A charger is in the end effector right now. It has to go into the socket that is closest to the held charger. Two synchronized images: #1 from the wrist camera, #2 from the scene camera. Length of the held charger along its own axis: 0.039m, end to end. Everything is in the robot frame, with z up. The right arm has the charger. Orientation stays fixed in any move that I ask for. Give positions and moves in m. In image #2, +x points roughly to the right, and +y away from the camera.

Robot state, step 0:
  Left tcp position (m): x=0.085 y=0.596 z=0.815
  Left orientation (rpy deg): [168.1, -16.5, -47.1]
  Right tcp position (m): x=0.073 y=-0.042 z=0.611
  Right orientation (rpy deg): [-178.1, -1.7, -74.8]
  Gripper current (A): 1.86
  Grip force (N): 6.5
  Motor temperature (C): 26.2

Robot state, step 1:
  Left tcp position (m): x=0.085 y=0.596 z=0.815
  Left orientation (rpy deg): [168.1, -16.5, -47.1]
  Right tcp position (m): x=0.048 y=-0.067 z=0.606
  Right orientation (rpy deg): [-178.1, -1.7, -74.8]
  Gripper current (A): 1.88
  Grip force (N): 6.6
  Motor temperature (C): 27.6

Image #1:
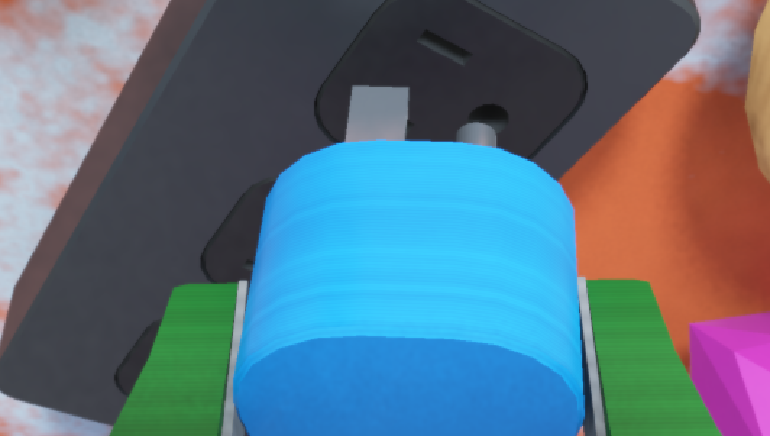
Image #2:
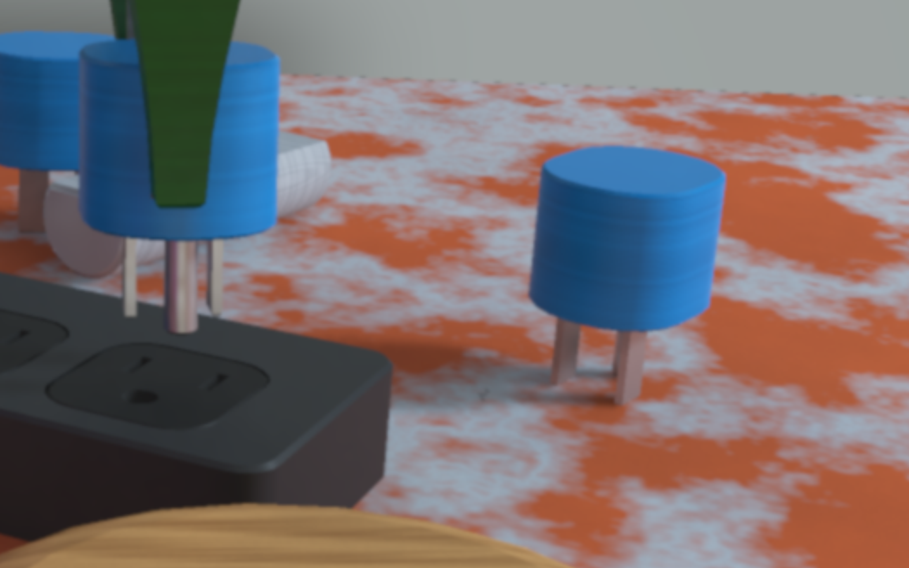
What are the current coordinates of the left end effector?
x=0.085 y=0.596 z=0.815
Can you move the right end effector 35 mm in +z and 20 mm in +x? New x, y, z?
x=0.068 y=-0.067 z=0.641
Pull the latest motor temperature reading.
27.6 C
